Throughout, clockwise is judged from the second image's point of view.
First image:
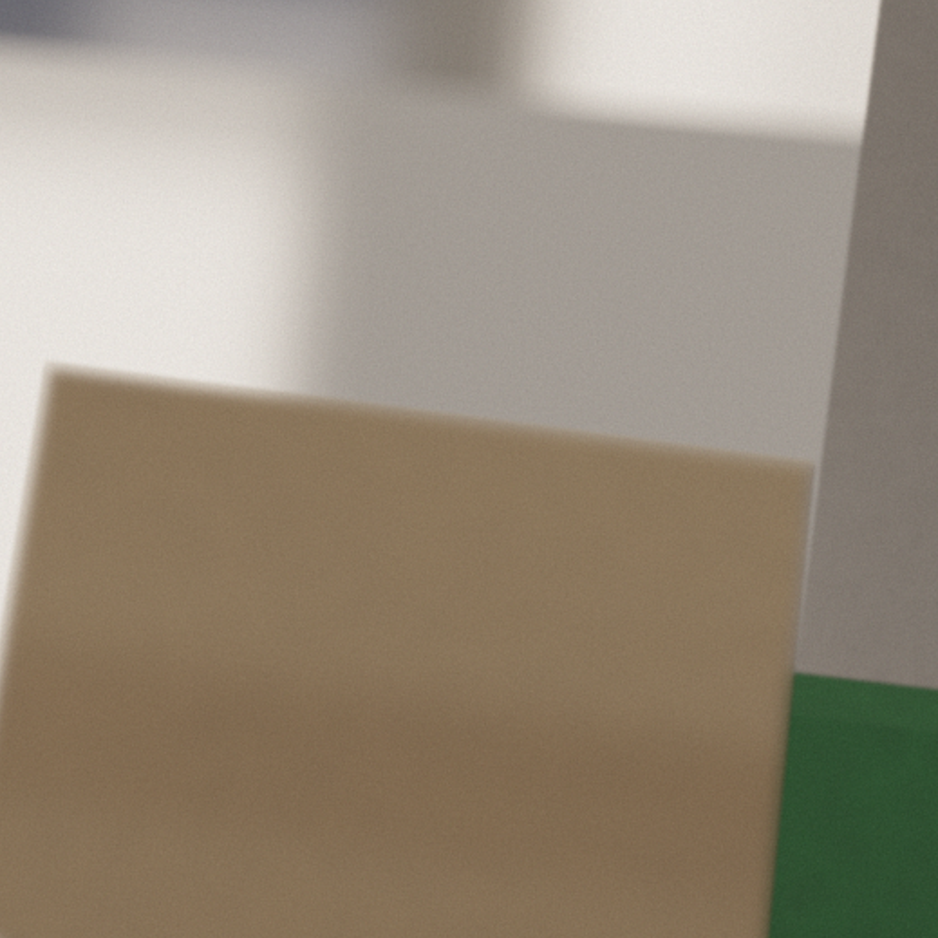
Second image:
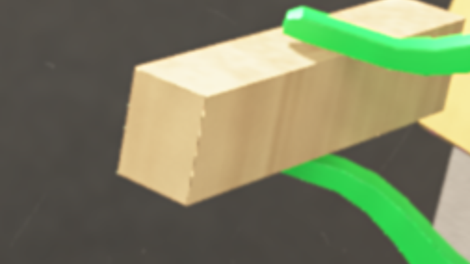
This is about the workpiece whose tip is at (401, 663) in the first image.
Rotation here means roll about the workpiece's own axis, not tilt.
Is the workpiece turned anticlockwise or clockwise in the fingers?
anticlockwise
